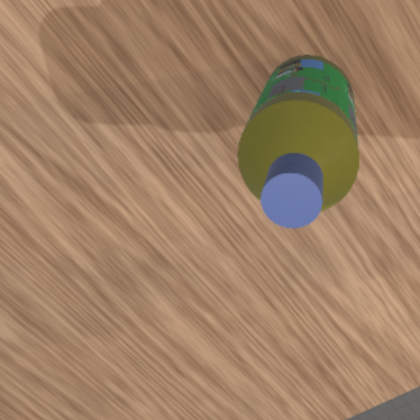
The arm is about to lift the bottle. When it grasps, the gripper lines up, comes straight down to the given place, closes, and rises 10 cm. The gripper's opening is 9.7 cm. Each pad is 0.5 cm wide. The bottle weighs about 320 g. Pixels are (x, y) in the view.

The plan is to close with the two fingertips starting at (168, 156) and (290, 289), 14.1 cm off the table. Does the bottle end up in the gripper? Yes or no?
No
